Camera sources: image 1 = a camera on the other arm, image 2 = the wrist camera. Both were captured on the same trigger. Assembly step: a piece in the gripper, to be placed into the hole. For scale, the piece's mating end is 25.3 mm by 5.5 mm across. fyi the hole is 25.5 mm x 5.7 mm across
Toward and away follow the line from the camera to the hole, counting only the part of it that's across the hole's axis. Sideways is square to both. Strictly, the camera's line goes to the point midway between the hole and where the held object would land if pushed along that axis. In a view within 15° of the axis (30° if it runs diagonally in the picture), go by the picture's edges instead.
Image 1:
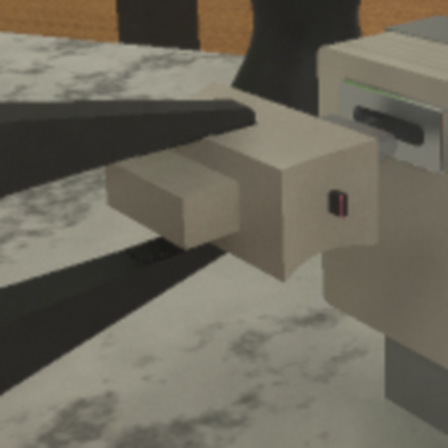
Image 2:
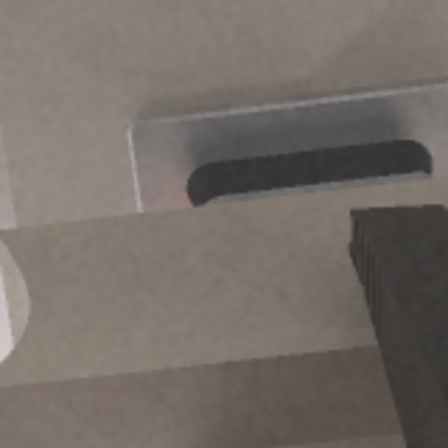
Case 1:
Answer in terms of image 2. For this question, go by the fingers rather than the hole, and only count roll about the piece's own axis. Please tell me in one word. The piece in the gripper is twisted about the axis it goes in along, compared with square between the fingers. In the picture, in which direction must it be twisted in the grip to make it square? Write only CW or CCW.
CW
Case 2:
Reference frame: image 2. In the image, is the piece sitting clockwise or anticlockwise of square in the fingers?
anticlockwise
